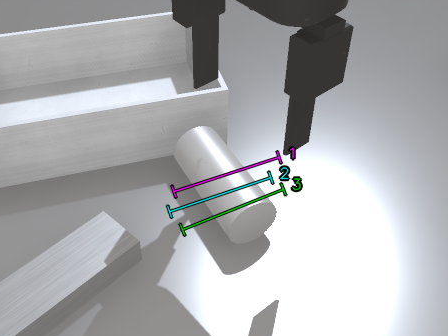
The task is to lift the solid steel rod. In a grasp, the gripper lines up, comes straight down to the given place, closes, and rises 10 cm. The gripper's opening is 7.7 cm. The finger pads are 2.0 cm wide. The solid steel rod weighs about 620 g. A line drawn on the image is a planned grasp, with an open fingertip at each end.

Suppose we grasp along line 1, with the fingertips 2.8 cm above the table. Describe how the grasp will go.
It slips out of the fingers as they lift.
